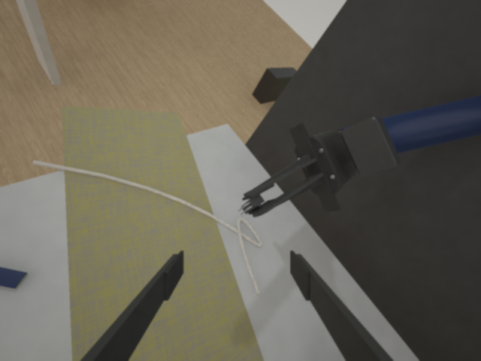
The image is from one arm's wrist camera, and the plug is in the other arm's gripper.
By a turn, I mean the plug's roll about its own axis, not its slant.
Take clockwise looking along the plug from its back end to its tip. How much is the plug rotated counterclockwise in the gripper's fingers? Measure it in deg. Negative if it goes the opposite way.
-16
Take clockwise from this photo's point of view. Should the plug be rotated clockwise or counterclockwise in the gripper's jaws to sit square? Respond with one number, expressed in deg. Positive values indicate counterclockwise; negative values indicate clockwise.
-16
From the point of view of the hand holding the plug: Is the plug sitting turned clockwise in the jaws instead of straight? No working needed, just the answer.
Yes
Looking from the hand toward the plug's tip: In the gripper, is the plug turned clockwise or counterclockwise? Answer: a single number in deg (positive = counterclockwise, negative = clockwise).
-16
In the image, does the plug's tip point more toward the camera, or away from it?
Toward
